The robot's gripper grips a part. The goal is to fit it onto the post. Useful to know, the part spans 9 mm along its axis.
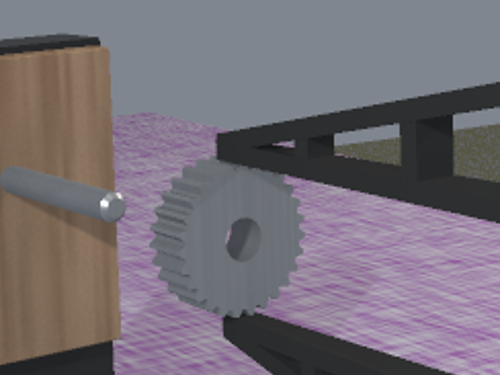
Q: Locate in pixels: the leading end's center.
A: (213, 231)
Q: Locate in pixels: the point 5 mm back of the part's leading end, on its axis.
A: (230, 236)
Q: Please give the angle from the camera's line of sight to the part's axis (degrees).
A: 37.2°
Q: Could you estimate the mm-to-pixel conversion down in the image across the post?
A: 5.4
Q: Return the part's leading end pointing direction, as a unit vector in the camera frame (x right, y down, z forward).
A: [-0.53, -0.06, 0.85]
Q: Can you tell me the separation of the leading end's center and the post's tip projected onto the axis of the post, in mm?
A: 31 mm
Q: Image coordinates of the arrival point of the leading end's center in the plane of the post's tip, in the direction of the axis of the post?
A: (116, 204)
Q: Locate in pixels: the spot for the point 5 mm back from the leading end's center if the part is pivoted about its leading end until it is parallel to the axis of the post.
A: (230, 235)
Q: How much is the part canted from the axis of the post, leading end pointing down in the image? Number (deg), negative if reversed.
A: -0.2
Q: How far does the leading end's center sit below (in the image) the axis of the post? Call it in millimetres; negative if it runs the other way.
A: -1
